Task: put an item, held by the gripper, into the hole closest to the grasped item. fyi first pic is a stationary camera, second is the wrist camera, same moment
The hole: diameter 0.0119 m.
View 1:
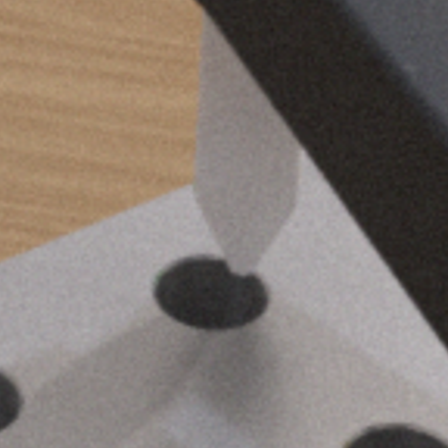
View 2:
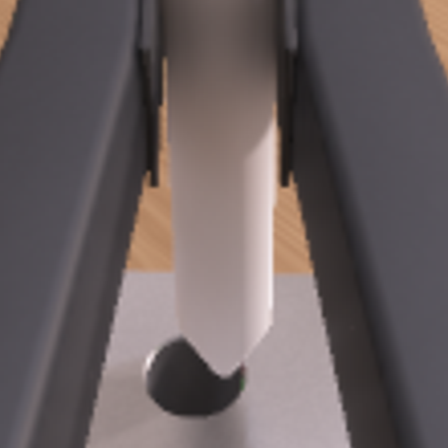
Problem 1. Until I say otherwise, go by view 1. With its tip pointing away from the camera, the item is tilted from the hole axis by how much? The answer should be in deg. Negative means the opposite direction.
0

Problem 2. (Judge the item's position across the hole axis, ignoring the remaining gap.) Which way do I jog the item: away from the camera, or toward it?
toward

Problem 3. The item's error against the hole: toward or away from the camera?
Away
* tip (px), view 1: (242, 266)
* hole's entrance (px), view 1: (211, 291)
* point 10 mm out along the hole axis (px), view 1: (216, 218)
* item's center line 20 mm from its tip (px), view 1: (251, 117)
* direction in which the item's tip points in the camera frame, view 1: [0.03, 0.83, 0.56]
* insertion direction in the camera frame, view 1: [0.02, 0.83, 0.56]
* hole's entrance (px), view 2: (195, 374)
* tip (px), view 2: (224, 367)
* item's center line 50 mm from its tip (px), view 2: (220, 57)
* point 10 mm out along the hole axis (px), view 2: (194, 322)
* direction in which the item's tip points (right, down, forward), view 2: [0.01, 0.78, 0.62]
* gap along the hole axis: 2.1 mm
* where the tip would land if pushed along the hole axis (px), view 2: (224, 377)
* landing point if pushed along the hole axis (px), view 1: (240, 282)
